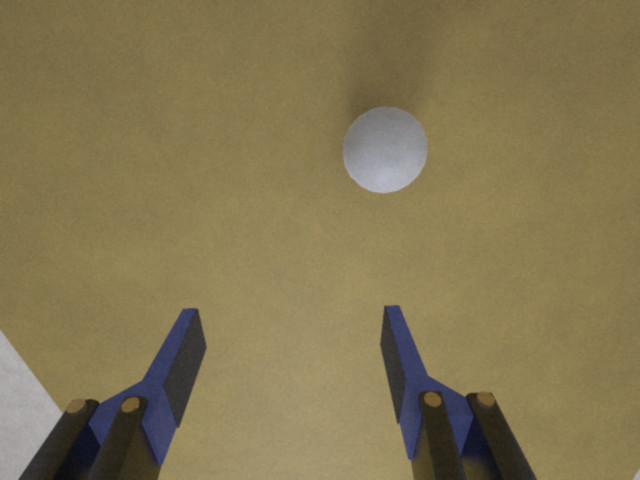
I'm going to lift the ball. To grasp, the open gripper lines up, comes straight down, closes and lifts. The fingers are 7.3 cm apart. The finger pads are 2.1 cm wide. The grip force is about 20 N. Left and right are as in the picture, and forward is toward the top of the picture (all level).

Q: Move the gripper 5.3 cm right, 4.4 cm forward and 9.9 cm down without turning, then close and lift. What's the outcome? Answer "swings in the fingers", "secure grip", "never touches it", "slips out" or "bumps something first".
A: secure grip

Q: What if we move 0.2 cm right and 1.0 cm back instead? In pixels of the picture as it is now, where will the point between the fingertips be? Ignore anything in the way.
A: [298, 344]

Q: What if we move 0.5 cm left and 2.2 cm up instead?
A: [275, 371]

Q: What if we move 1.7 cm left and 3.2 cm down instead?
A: [262, 280]

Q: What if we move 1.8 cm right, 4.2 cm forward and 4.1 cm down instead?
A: [334, 192]
